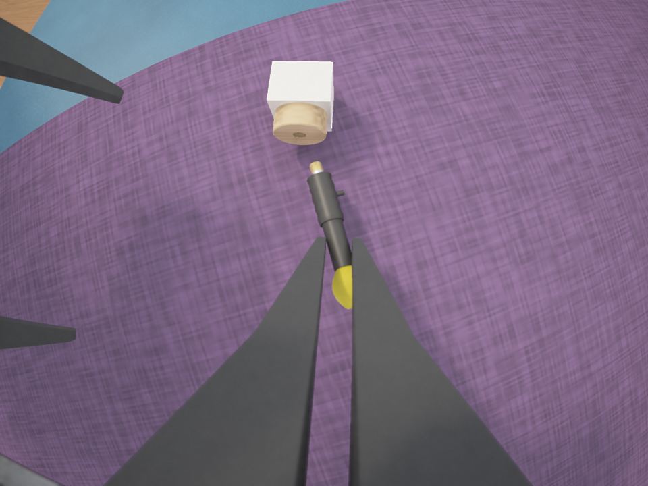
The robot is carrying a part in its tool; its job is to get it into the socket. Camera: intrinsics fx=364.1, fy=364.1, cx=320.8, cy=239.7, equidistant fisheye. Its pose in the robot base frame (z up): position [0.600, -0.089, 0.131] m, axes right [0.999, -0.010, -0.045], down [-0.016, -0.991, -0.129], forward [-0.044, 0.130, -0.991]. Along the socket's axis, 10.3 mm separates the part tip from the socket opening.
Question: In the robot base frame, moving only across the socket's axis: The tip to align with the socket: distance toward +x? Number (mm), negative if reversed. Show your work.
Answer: Move to the right ≈ -6.4 mm, along [0.99, -0.07, -0.11]
Move further from the camera ≈ -0.4 mm, along [-0.11, 0.01, -0.99]
x: -6.4 × 0.99 + -0.4 × -0.11 = -6.3 mm
Answer: -6.3
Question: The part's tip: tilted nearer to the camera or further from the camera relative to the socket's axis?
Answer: Further
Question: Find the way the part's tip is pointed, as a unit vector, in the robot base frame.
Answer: [-0.25, 0.96, -0.16]
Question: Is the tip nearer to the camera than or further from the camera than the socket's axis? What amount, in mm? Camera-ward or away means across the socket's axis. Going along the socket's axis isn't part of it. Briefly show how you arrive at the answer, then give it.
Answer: Tip at (315, 164), socket at (299, 135)
Gap along the axis ≈ 10.3 mm
Pushed straight in, it lands at (317, 137)
Its miss has a component of 0.5 px further from the camera
Scale that way ≈ 1.12 px/mm
Offset = 0.5 / 1.12 = 0.4 mm
Answer: Further, 0.4 mm
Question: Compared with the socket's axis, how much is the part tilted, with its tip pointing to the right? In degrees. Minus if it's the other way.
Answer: -17
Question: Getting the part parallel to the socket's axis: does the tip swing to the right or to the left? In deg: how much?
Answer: Right, 17°
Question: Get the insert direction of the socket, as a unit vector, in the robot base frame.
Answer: [0.07, 1.00, 0.00]
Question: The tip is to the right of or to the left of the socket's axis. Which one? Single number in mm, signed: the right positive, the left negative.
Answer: 6.4
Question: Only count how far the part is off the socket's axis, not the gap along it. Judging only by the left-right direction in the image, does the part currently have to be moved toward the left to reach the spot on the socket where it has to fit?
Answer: Yes
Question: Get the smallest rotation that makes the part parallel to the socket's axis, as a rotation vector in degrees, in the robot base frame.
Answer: [9, -1, -18]
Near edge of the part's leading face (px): (315, 161)
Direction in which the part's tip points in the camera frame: [-0.25, -0.92, 0.29]
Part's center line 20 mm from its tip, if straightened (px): (311, 221)
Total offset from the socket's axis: 6.4 mm
